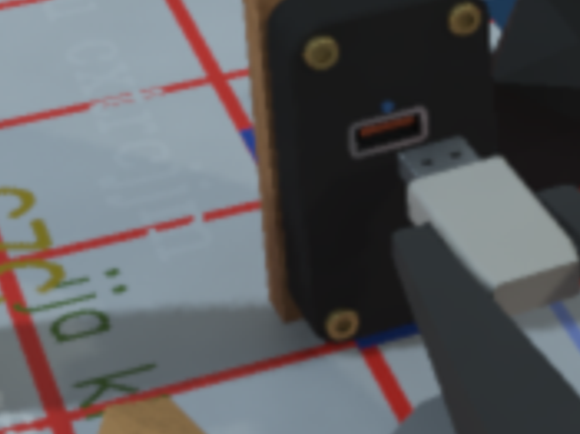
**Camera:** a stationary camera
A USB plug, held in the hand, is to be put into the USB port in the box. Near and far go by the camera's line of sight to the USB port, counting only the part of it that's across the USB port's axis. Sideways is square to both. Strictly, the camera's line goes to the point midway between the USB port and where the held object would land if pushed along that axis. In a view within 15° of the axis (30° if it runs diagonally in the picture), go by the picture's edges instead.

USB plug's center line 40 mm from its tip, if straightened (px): [515, 261]
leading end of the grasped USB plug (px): [429, 154]
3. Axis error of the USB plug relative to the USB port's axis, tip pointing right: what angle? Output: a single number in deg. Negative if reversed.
0
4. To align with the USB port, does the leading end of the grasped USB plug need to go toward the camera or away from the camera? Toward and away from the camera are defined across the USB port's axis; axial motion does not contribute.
toward
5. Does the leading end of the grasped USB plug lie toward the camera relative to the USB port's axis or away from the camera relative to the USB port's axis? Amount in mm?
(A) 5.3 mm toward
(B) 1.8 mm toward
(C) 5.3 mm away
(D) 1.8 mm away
D
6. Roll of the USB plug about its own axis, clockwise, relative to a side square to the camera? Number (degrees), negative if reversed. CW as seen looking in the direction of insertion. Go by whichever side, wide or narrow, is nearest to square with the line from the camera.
+29
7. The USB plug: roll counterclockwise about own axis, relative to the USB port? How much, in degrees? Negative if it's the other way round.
0
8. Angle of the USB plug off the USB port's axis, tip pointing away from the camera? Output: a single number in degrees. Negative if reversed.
-2
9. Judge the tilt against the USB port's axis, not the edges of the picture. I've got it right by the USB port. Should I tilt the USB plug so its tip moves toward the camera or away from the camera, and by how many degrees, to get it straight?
Tip away from the camera, 2°
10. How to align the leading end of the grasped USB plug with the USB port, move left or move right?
left
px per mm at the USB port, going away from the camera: 4.5
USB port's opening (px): [388, 132]
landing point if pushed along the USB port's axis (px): [408, 127]
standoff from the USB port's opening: 11.0 mm
